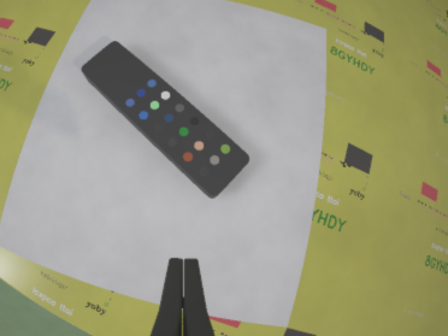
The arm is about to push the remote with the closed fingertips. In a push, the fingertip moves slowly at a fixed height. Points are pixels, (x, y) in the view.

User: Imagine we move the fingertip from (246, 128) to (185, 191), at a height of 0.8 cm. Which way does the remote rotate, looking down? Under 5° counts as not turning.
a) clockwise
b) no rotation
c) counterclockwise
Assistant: a
